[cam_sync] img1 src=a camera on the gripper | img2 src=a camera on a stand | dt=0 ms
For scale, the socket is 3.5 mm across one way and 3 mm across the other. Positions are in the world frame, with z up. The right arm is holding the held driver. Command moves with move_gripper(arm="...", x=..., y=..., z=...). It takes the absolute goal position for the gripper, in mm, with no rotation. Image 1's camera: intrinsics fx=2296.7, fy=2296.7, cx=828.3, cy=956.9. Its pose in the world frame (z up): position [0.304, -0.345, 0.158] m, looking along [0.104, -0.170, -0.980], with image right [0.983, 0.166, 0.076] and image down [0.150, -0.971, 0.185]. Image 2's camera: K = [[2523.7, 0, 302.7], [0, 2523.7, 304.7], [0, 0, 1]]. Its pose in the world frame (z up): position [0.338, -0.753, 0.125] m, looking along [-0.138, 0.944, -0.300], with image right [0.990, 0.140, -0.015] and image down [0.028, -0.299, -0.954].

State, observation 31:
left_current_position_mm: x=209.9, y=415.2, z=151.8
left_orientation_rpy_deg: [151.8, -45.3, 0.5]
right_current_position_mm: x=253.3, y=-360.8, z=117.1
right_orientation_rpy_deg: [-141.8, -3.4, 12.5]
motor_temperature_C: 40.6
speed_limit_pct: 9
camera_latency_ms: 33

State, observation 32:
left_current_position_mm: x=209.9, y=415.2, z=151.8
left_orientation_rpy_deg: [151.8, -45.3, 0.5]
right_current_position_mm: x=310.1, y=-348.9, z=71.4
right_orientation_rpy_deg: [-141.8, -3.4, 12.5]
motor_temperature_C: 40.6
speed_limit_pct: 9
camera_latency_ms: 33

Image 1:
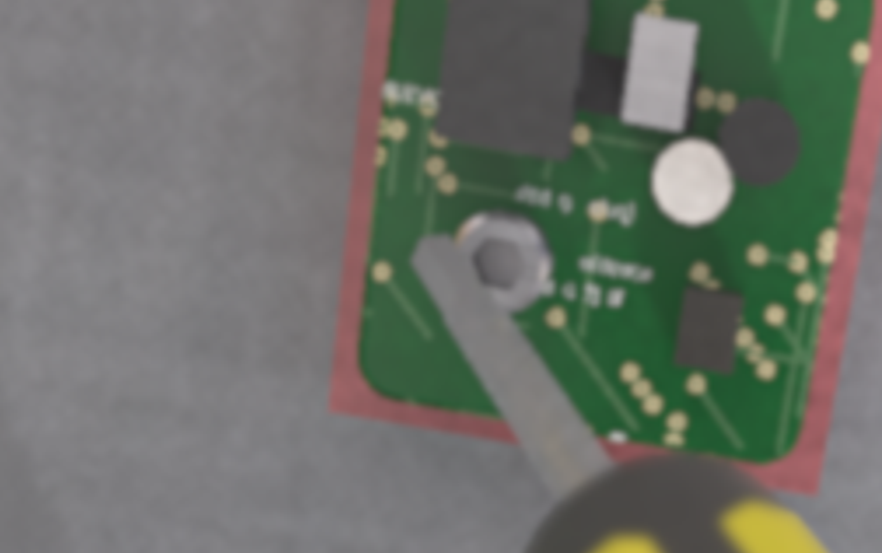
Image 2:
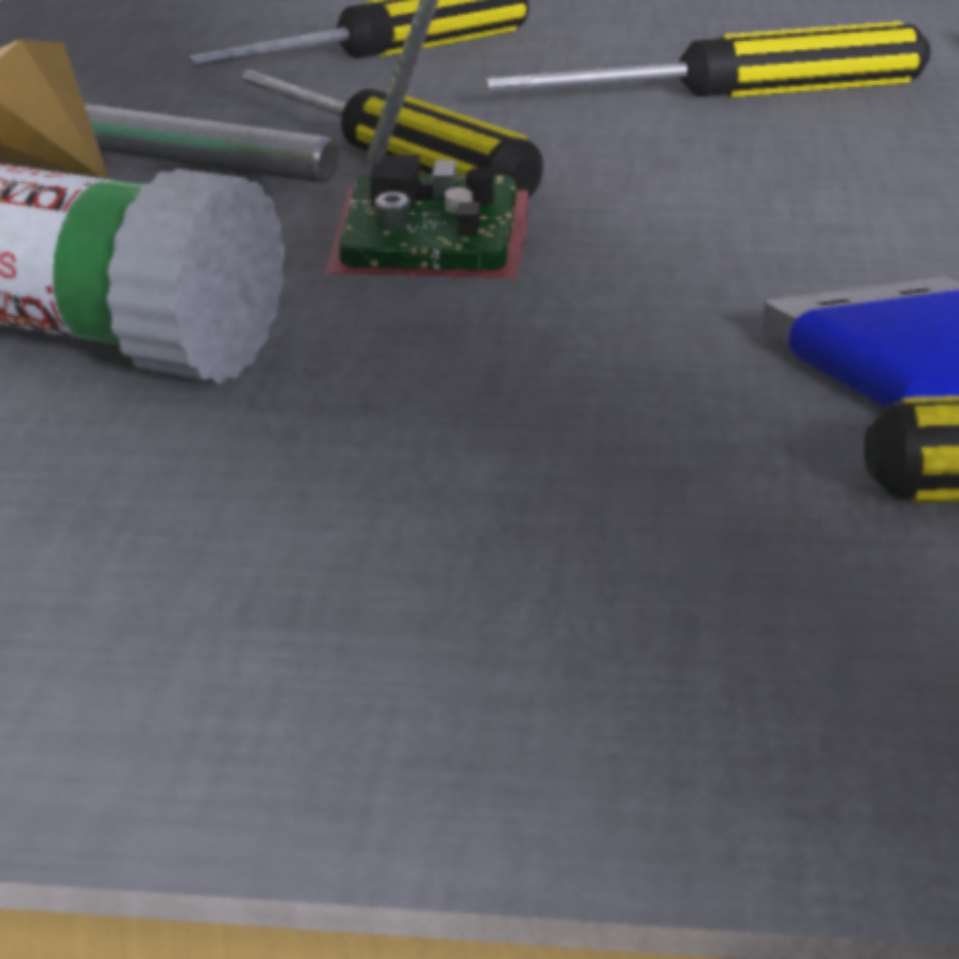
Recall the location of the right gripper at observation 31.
x=253.3, y=-360.8, z=117.1
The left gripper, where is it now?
x=209.9, y=415.2, z=151.8
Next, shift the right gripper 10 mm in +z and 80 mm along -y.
move_gripper(arm="right", x=310.1, y=-428.9, z=81.4)
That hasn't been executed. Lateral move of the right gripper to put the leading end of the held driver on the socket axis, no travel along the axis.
move_gripper(arm="right", x=313.1, y=-349.2, z=71.3)
